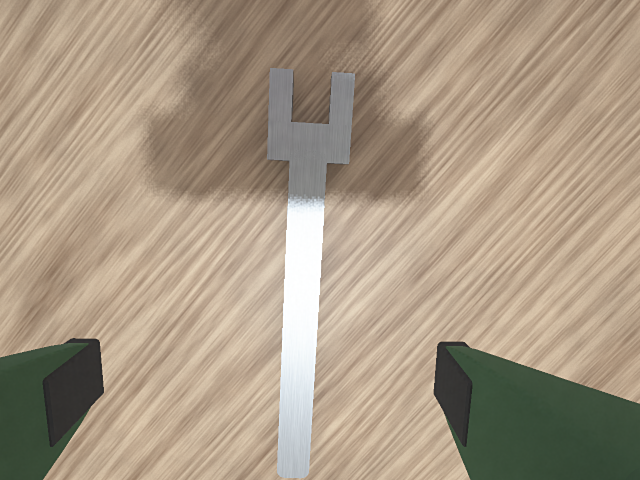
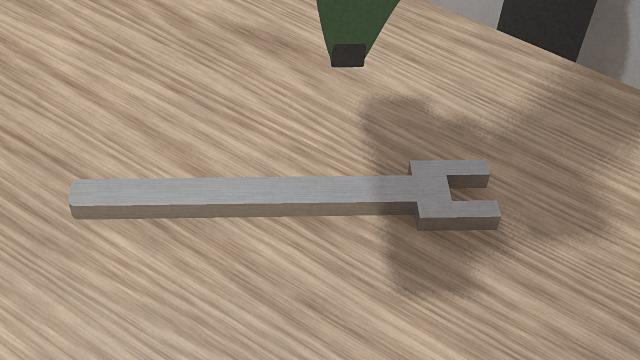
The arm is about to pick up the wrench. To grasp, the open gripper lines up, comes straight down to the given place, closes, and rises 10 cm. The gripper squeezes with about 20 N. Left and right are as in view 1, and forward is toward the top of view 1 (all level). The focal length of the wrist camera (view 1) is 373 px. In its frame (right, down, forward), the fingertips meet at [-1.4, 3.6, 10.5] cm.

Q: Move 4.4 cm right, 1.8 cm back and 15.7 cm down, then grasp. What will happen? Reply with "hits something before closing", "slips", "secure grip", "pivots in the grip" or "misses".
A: hits something before closing
